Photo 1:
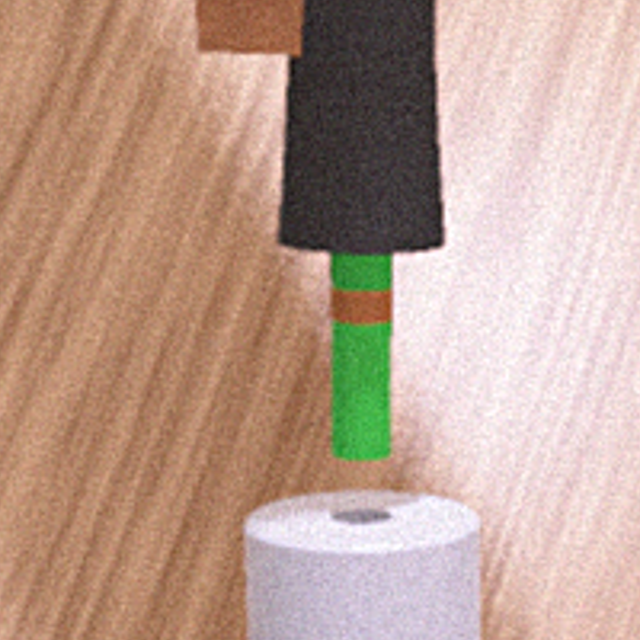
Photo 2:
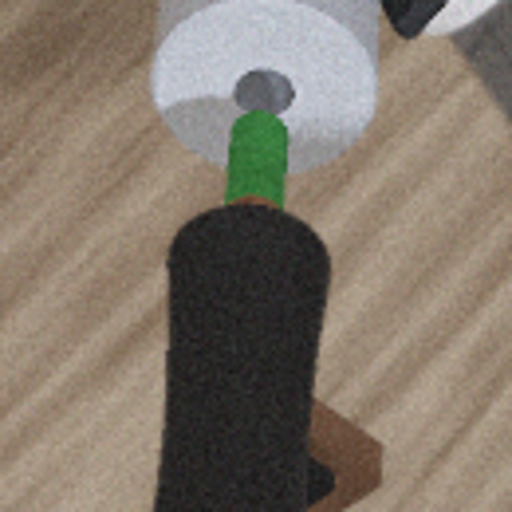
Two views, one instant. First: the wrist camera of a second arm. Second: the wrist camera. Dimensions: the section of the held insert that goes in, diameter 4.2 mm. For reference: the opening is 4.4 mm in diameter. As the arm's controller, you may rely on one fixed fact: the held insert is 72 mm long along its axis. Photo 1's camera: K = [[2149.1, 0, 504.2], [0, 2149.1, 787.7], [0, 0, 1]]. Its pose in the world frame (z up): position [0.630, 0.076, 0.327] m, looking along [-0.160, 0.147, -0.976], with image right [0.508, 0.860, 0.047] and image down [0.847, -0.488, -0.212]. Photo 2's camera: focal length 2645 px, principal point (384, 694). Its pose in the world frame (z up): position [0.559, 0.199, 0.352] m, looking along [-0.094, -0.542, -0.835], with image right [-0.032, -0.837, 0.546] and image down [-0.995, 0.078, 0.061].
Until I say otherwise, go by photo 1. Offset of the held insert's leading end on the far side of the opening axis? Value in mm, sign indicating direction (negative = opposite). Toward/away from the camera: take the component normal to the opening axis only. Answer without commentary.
0.1
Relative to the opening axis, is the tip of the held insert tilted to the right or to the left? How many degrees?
Left, 1.4°
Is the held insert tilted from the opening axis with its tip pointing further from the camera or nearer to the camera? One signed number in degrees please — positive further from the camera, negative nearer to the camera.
1.1
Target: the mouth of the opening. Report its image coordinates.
(361, 516)
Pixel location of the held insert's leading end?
(361, 454)
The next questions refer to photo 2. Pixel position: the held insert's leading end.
(259, 133)
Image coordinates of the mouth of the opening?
(264, 93)
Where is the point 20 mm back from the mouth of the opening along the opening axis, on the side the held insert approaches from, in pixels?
(251, 287)
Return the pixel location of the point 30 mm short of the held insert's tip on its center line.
(236, 433)
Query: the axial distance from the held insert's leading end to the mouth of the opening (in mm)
4.3 mm
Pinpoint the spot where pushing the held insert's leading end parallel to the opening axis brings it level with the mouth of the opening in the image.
(262, 93)
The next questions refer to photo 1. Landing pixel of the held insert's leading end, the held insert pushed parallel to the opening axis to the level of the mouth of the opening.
(363, 516)
